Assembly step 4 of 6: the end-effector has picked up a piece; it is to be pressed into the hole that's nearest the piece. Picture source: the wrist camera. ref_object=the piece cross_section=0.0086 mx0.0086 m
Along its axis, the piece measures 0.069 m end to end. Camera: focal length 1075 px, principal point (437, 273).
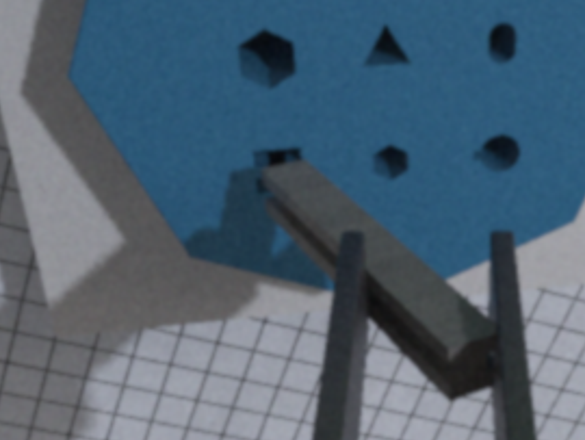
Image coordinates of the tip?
(285, 185)

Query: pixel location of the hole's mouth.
(278, 172)

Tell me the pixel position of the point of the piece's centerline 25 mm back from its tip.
(342, 239)

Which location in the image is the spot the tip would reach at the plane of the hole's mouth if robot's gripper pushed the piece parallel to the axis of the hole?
(282, 158)

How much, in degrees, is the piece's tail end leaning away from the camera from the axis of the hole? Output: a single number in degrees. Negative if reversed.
-3

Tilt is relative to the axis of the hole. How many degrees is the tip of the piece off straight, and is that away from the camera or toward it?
3°, away from the camera

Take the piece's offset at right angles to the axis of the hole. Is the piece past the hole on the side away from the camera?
No

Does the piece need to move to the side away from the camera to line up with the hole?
Yes

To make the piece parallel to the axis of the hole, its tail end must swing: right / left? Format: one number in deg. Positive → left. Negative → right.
+20

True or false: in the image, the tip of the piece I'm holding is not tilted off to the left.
False

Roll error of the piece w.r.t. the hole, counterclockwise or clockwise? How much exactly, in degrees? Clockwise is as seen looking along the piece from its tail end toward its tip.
1° clockwise

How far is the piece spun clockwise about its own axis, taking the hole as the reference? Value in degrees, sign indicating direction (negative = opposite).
+1
